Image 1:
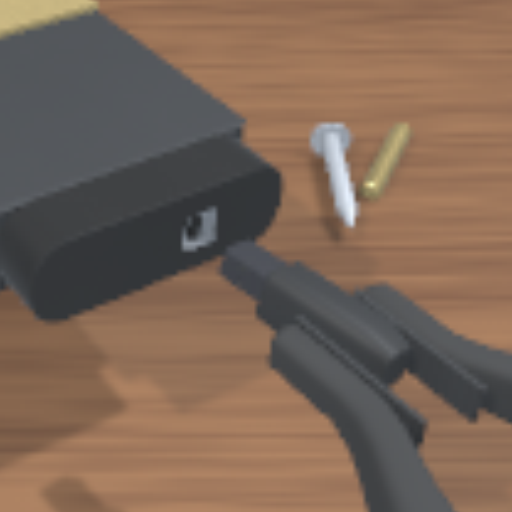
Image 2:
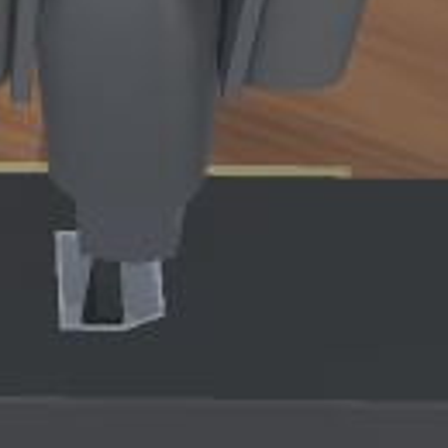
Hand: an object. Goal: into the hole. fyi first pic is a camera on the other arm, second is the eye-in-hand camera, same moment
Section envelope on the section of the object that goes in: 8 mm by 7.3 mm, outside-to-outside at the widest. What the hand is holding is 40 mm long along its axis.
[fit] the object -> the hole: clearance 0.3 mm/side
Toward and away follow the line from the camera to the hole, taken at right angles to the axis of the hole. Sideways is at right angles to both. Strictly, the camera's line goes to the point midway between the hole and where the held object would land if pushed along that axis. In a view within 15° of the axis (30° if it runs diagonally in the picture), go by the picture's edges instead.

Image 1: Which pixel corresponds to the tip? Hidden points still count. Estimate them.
[232, 258]
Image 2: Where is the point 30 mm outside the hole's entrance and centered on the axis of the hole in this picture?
[153, 73]
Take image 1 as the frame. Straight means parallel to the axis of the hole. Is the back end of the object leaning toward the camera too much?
No
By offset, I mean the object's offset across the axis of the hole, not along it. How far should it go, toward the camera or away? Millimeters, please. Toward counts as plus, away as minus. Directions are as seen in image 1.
-1 mm
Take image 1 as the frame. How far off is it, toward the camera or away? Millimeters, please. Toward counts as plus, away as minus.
+1 mm
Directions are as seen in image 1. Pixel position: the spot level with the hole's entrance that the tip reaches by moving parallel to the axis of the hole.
[196, 226]
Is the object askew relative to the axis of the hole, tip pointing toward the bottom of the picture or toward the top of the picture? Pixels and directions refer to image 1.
down
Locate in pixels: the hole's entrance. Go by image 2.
[109, 280]
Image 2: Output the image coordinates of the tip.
[135, 220]
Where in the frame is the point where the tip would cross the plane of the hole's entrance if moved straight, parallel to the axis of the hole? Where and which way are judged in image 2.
[119, 294]
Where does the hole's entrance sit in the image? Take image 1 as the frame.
[198, 230]
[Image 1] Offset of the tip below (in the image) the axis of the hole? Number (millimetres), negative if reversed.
0
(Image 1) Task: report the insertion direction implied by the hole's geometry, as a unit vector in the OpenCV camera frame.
[-0.47, -0.51, 0.72]
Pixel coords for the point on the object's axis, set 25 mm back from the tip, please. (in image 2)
[129, 39]
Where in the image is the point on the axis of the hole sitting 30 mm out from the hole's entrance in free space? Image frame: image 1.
[294, 315]
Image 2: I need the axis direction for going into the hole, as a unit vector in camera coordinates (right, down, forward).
[-0.03, 0.58, 0.81]
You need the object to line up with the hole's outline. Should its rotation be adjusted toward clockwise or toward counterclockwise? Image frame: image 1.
It should be adjusted toward counterclockwise.
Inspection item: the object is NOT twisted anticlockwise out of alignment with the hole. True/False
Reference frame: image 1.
True
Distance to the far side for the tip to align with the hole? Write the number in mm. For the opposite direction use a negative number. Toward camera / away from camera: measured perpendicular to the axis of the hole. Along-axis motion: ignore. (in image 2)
1
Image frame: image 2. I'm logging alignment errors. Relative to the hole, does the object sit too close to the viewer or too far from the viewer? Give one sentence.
It sits too close to the viewer.
